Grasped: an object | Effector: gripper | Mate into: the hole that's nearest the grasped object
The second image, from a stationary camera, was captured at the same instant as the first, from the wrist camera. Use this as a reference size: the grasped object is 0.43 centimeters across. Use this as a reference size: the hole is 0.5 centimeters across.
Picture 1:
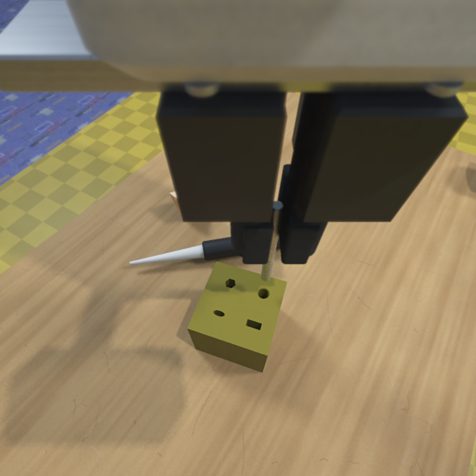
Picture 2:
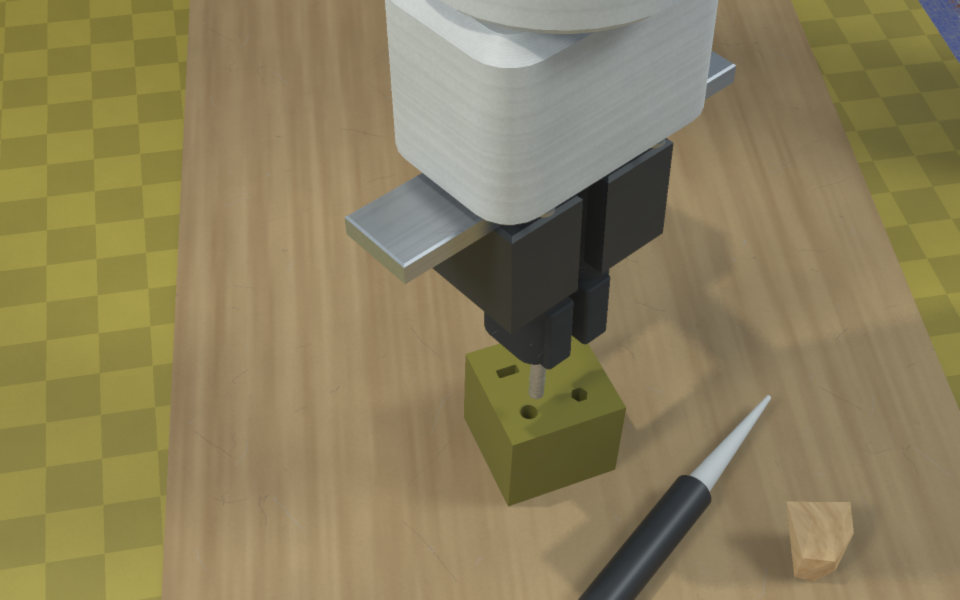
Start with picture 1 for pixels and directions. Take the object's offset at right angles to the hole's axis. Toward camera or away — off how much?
2.4 mm away from the camera.
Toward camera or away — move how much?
2.4 mm toward the camera.
